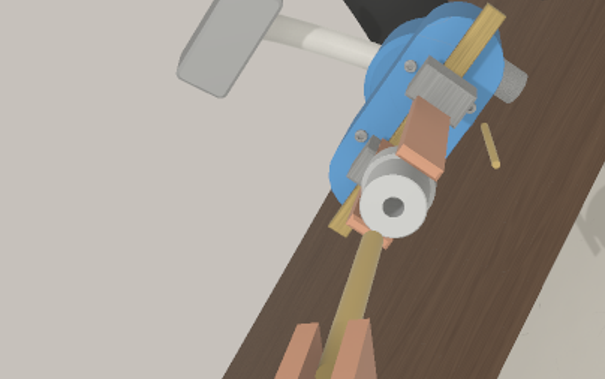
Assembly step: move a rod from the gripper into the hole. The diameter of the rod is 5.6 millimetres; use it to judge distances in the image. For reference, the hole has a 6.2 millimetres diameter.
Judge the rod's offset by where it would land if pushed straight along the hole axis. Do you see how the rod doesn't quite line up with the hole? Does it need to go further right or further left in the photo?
It needs to go further right.
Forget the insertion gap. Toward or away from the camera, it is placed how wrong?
Too far away from the camera
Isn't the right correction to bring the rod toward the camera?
Yes
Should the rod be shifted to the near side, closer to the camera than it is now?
Yes
